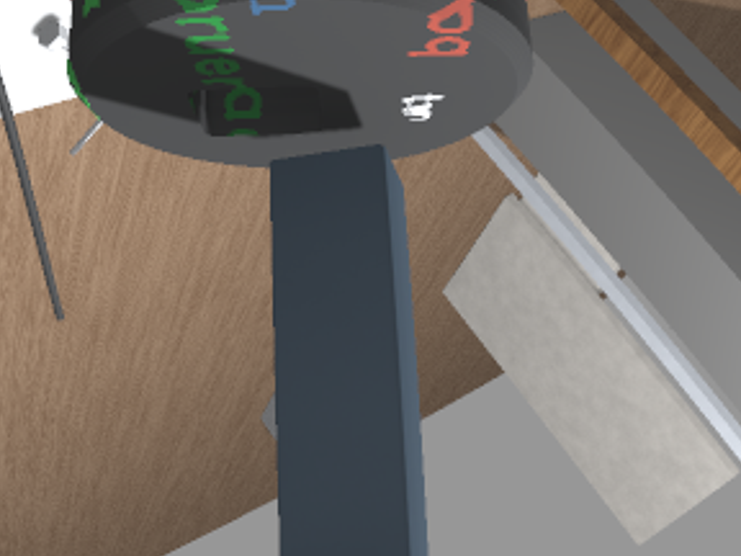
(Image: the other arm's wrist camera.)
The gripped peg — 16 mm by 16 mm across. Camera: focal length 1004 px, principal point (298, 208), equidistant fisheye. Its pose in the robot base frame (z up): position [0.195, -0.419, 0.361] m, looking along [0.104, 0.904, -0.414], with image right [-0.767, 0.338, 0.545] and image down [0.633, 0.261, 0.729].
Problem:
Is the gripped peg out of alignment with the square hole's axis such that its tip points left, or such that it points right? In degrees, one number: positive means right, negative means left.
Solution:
-1.3
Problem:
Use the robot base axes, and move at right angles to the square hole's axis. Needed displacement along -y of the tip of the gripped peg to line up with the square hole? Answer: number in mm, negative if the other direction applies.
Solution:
+8.2
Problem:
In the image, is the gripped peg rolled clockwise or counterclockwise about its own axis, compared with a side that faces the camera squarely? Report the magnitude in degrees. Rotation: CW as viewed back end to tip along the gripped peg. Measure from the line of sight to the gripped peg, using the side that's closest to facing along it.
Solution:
counterclockwise, 12.3 degrees
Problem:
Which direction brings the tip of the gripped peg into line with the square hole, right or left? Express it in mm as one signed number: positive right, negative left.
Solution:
-11.1
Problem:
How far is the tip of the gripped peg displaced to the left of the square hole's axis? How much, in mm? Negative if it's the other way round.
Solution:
-11.1
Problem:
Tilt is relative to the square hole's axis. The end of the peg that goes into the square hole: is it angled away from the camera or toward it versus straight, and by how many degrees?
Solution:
Away from the camera, 6.5°
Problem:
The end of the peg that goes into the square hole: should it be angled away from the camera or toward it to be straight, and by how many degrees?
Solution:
Toward the camera, 6.5°
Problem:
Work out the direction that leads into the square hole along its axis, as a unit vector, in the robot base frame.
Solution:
[-0.57, 0.00, -0.82]
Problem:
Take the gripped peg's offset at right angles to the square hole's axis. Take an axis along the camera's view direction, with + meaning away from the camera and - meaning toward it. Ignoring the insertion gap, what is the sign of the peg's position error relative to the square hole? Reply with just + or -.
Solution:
+
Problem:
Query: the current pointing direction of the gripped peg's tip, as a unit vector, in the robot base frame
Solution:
[-0.52, 0.10, -0.85]
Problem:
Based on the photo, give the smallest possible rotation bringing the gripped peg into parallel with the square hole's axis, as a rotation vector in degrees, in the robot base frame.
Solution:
[-5, 3, 3]
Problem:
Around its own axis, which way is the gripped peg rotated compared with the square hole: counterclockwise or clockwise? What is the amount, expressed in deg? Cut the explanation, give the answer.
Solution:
counterclockwise, 11.1 degrees
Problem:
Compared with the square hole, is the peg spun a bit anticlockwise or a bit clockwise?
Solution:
anticlockwise
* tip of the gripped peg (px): (338, 175)
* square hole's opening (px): (258, 112)
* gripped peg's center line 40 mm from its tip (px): (352, 461)
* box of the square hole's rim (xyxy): [184, 85, 324, 136]
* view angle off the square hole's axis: 68.2 degrees
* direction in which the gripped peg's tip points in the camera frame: [-0.03, -0.92, 0.39]
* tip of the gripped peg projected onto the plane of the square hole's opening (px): (337, 124)
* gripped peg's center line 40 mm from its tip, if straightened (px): (344, 465)
